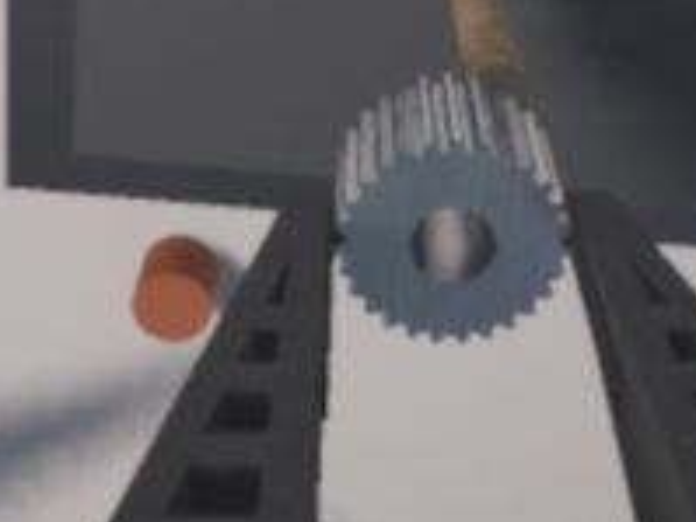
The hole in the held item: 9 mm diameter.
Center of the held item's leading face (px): [444, 170]
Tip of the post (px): [498, 90]
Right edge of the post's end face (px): [527, 85]
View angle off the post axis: 26.8°
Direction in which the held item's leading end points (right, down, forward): [0.00, -0.34, 0.94]
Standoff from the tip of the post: 22 mm
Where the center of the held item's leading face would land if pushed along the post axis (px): [434, 88]
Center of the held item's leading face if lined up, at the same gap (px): [517, 173]
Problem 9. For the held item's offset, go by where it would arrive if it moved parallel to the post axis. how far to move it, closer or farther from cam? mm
farther, 2 mm
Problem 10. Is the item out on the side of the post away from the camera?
No
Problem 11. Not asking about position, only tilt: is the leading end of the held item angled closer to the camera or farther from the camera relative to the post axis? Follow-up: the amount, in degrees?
0.0°
